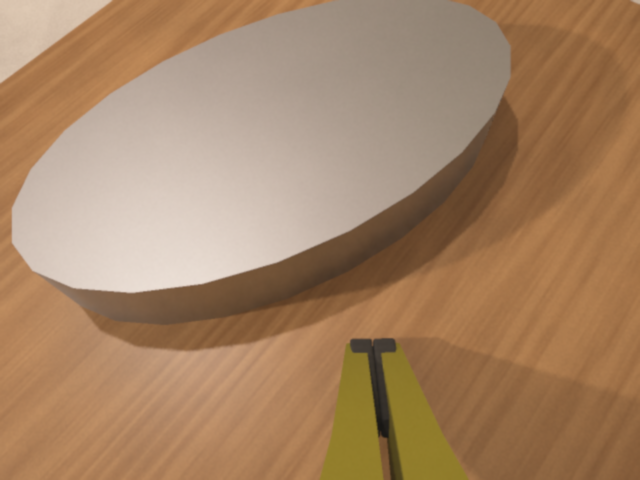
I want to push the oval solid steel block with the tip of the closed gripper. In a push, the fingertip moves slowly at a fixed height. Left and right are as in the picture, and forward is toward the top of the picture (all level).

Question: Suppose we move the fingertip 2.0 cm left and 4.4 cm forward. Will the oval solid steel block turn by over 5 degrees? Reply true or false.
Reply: false
